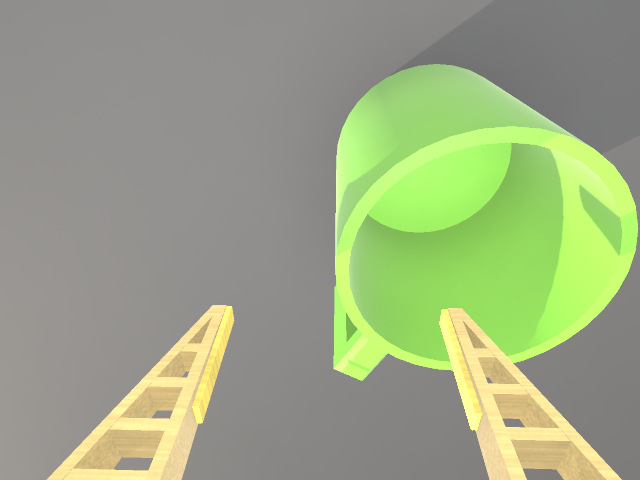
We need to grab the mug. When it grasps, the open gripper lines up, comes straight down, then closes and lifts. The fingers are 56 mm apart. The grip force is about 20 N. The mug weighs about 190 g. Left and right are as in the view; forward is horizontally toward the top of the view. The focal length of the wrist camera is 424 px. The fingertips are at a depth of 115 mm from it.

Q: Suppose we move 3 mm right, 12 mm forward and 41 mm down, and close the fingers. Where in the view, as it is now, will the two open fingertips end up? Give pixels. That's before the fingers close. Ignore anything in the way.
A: (265, 206) and (431, 207)

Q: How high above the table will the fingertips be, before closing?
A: 43 mm

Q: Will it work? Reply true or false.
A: true

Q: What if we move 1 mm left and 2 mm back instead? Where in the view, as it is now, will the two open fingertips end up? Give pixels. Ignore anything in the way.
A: (229, 317) and (434, 320)

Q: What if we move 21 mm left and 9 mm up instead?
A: (146, 333) and (364, 337)

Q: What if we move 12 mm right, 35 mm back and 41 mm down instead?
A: (293, 313) and (435, 315)

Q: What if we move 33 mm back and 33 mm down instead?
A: (261, 321) and (409, 324)
